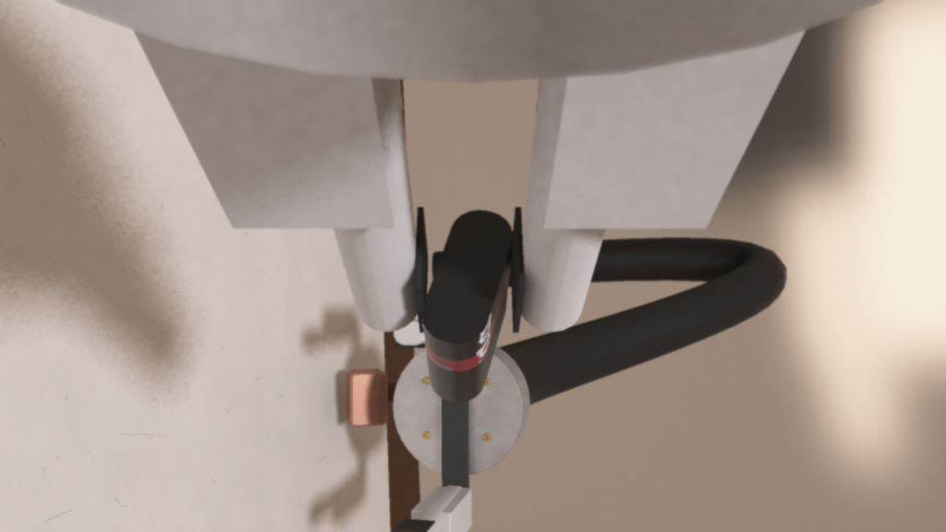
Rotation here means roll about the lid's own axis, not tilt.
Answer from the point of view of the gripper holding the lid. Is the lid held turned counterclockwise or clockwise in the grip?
Clockwise

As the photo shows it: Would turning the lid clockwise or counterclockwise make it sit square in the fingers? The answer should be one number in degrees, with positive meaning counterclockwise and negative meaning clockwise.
16

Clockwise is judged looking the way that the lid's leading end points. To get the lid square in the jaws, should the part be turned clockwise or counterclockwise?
Counterclockwise

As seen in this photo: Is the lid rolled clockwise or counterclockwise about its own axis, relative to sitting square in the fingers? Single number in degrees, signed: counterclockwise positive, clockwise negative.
-16
